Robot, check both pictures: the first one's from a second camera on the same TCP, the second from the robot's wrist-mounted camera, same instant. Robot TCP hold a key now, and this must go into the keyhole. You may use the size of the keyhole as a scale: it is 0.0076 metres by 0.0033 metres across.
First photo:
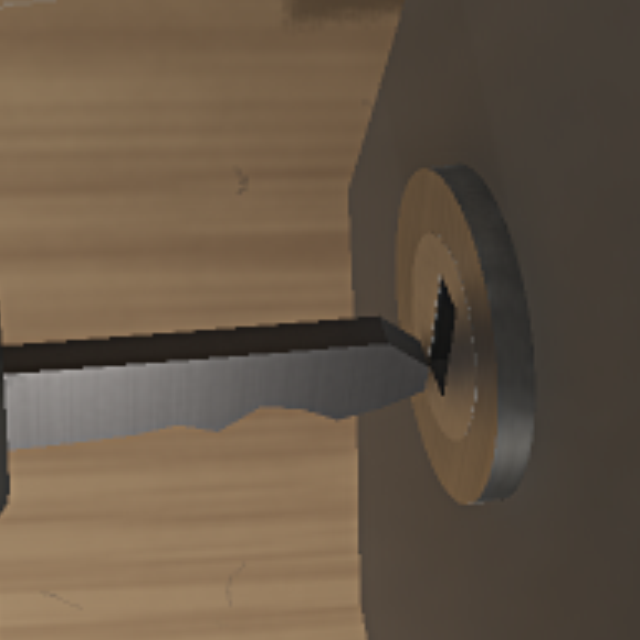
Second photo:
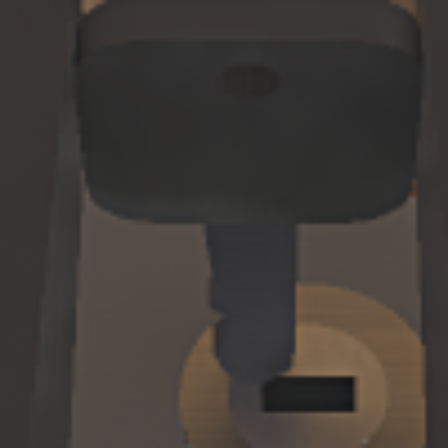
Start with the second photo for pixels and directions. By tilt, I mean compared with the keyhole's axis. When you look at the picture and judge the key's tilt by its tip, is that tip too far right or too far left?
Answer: The tip is too far left.
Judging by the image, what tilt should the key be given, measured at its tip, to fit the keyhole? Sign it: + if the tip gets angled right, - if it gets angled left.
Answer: 3°
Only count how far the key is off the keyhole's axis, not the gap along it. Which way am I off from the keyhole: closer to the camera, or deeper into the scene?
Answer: Deeper into the scene.
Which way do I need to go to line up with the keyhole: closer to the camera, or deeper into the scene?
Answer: Closer to the camera.
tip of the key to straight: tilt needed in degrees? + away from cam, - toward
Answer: +2°
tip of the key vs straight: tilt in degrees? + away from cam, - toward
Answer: -2°
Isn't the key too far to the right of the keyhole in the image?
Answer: No
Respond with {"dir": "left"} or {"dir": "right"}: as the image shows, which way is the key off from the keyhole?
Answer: {"dir": "left"}
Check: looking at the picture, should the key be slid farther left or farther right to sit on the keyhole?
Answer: Farther right
